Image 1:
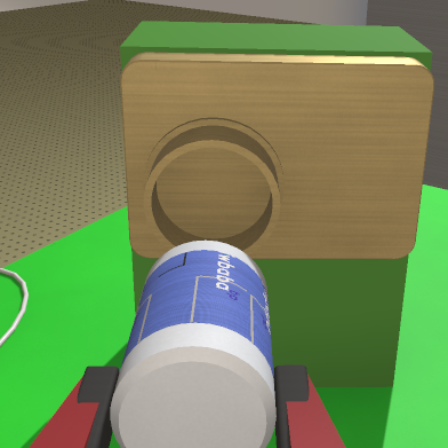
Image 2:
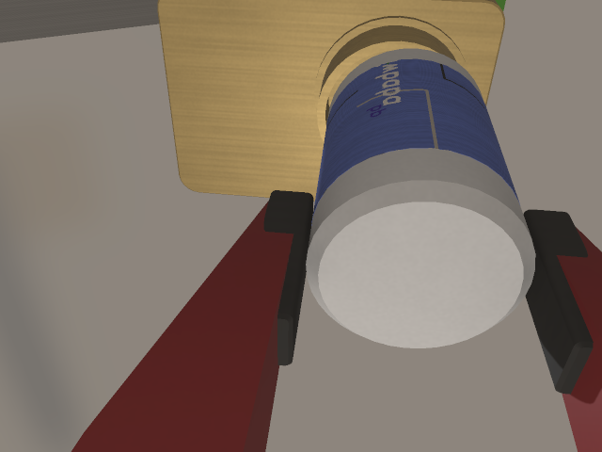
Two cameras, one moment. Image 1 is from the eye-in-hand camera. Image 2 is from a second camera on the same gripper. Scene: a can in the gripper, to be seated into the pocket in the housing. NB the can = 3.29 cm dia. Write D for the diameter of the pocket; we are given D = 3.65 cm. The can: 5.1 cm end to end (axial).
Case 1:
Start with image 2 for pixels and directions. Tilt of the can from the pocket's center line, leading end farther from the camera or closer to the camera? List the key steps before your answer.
If it were straight, the can would be seen about 25° from end-on
It's seen about 27° from end-on
Its tail end leans 27 - 25 = 2° farther from the camera, so its leading end points closer to the camera
Final answer: closer
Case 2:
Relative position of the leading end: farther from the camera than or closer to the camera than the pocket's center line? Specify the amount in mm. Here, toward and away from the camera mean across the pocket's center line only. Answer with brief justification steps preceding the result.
Image 2: leading end at (404, 119), pocket at (391, 117)
Image 1: leading end at (206, 292), pocket at (212, 204)
Let g be the gap along the axis, d the offset away from image 2's camera, and s the offset to the right in image 2
s ≈ 2.9 mm
In image 2 it looks 0.8 mm out along the axis: 0.42 g + 0.91 d - 0.02 s = 0.8
In image 1 it looks 23.6 mm out along the axis: 0.42 g - 0.87 d + 0.25 s = 23.6
Solving: g = 28.8 mm, d = -12.4 mm
Final answer: closer, 12.4 mm
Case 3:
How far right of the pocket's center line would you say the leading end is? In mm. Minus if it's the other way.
2.9
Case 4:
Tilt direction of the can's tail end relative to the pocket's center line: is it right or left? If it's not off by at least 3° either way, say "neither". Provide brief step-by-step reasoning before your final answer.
Leading end at (404, 119)
50 mm back along its center line: (417, 279)
If it were straight, that would be at (418, 268)
The difference has a component of 2.2 px left
At about 7.06 px/mm, that's 2.2 / 7.06 = 0.3 mm
Its tail end leans asin(0.3 / 50) = 0° that way
Final answer: neither
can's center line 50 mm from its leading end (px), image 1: (193, 421)
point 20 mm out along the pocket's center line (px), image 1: (209, 235)
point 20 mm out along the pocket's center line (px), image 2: (393, 151)
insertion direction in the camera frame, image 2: [0.11, -0.58, 0.80]
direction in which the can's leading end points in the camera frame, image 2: [0.11, -0.62, 0.78]
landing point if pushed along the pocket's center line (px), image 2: (399, 72)
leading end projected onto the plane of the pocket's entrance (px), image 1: (210, 242)
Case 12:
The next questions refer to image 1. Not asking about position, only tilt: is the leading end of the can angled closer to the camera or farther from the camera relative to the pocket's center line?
farther
